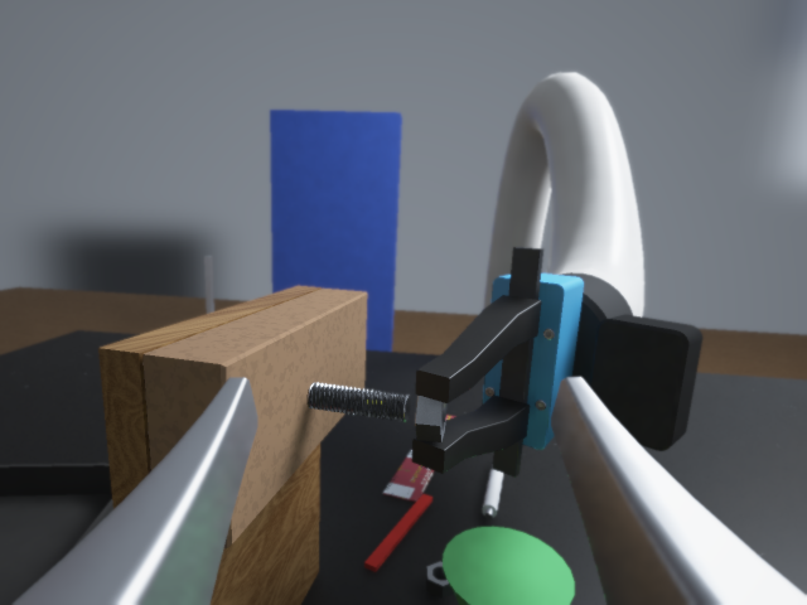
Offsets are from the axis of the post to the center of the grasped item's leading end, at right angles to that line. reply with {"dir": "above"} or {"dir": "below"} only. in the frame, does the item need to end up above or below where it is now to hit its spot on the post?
{"dir": "above"}
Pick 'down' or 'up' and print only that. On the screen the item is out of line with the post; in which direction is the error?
down
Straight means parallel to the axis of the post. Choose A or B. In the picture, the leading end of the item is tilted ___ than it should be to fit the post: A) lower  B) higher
A
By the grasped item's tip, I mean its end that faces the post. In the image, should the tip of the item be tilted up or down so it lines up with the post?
up
